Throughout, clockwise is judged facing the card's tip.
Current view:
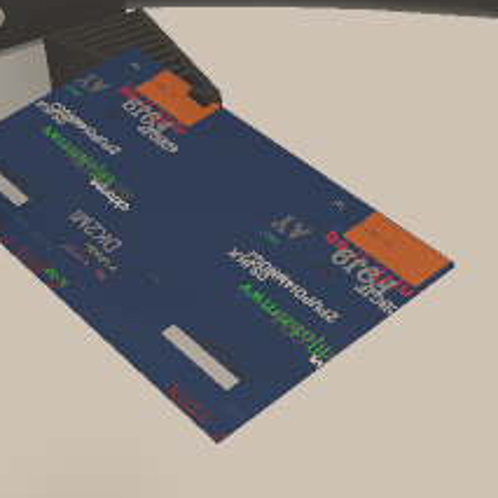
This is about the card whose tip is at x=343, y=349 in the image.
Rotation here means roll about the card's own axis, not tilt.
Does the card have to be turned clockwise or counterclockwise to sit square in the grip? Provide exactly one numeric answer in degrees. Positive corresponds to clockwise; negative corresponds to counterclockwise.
10
